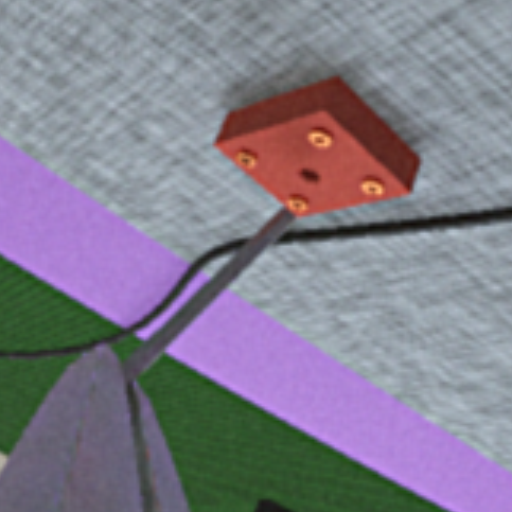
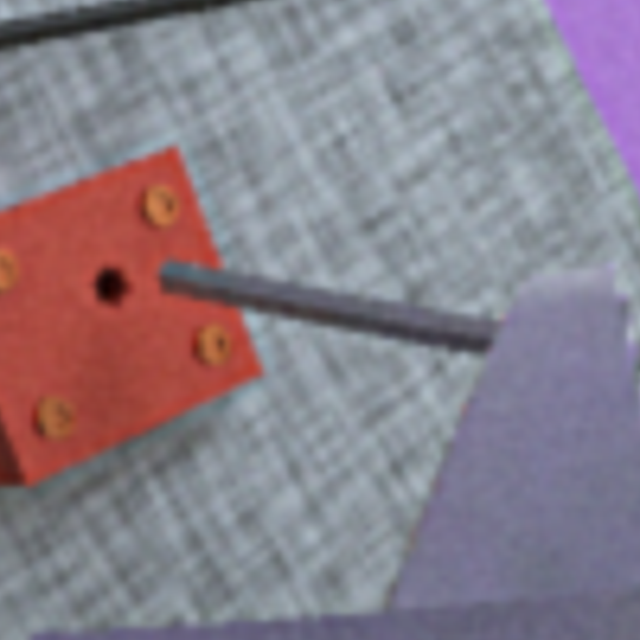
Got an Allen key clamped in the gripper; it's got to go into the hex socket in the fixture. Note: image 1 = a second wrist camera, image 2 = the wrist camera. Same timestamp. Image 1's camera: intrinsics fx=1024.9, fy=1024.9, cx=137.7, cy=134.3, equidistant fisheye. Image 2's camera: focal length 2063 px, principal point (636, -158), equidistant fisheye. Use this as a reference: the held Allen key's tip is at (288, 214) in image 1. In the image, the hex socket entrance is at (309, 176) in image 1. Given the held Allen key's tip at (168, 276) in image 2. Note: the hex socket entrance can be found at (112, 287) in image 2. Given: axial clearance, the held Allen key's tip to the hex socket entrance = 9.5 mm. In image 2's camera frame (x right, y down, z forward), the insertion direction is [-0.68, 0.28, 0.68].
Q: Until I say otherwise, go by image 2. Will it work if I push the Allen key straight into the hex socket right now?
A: No. Swing the Allen key's tail end 17° up in the image and 12° toward the camera, pivoting on its leading end. Twist it 3° clockwise, as seen from its tail end. Move the Allen key 1.5 mm toward the camera. Then push it straight in.
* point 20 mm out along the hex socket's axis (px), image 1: (278, 258)
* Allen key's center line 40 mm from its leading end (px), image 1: (154, 346)
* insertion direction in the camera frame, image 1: [0.39, -0.78, 0.48]
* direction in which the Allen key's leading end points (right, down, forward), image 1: [0.68, -0.58, 0.45]
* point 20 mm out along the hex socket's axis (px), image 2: (208, 266)
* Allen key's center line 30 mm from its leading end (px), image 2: (390, 319)
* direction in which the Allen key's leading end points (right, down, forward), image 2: [-0.85, -0.01, 0.53]
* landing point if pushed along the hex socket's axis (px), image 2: (124, 285)
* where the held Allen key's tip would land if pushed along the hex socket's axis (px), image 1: (303, 176)
